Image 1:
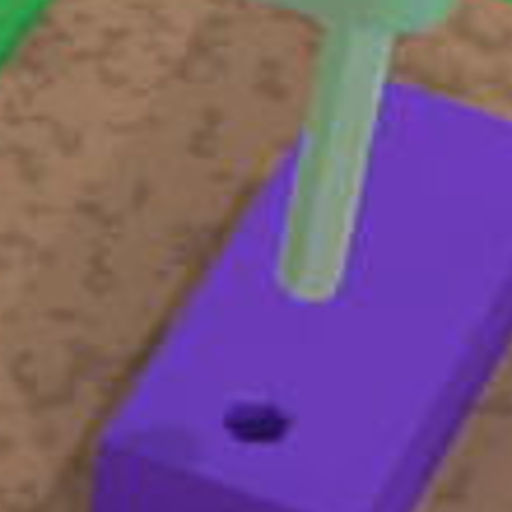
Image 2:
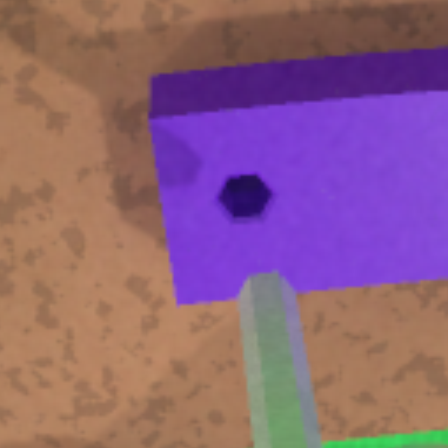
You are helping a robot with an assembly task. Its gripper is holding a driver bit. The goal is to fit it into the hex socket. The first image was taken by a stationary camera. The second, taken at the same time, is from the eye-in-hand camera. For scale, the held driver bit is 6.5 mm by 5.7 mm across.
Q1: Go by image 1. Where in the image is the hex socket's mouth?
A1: (255,417)

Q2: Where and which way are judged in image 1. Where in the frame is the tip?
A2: (306,282)

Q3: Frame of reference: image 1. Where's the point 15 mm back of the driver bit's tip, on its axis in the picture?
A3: (331,164)

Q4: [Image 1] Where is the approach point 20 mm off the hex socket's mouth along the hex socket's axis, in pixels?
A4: (279,263)

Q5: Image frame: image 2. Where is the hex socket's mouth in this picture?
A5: (245,198)

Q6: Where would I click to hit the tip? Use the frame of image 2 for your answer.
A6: (265,291)

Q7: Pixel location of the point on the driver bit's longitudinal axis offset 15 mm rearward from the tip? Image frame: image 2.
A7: (277,372)

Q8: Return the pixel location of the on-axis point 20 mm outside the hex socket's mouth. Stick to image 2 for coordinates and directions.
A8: (256,281)

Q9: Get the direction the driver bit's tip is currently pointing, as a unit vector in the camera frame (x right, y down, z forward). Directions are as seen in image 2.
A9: [-0.05, -0.68, 0.73]

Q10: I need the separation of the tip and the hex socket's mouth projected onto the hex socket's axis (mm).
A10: 18.0

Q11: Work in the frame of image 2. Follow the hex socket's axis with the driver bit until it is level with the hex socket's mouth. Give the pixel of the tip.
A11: (255,216)

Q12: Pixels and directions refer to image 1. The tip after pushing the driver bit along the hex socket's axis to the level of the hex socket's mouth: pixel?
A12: (285,420)

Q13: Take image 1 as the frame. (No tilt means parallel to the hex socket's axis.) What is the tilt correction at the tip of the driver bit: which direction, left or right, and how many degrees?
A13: Right, 2°

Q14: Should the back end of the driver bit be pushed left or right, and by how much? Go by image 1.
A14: Left, 2°

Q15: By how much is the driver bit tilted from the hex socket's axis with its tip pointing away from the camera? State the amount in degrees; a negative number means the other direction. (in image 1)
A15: 0

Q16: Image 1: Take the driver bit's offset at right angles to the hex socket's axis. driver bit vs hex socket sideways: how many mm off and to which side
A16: 2.9 mm, right

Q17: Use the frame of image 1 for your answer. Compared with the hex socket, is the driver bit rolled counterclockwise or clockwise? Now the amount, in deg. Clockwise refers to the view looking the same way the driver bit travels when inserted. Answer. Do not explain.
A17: 1° counterclockwise

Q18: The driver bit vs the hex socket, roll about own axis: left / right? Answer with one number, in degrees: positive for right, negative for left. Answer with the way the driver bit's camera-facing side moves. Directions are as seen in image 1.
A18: 1
